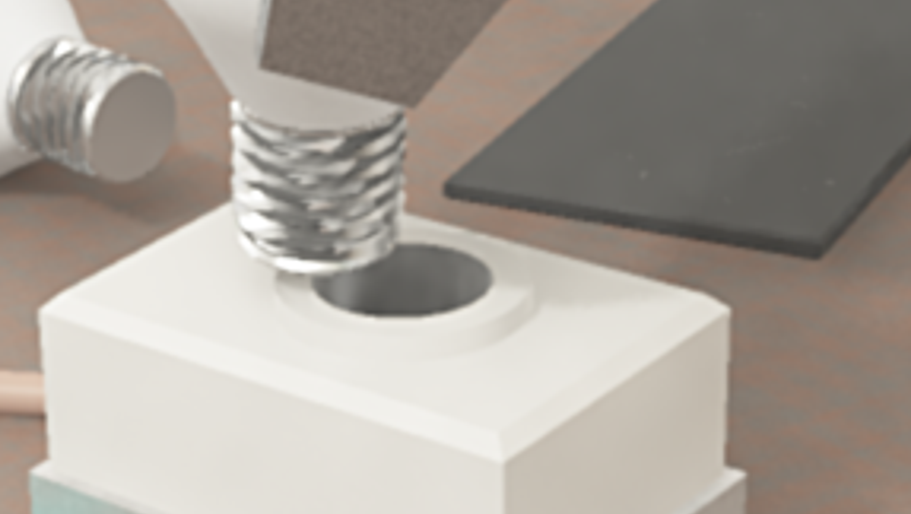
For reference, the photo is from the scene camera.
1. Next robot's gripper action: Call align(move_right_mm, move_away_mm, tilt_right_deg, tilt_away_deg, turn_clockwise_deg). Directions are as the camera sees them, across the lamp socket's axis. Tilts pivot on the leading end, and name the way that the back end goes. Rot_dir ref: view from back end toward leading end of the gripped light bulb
align(8.1, -3.2, -2, 9, 0)
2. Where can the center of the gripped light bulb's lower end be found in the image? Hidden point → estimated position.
(316, 231)
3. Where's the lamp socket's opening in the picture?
(401, 279)
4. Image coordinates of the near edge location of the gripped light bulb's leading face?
(316, 275)
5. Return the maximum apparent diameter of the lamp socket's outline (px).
183
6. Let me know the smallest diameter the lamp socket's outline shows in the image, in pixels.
77
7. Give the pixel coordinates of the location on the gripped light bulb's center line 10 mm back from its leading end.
(318, 145)
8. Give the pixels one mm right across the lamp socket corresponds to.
10.4
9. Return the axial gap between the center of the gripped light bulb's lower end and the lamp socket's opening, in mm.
4.0
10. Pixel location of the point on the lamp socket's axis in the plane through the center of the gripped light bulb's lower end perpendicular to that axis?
(401, 242)
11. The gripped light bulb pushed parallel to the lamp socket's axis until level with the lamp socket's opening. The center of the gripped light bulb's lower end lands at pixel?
(317, 268)
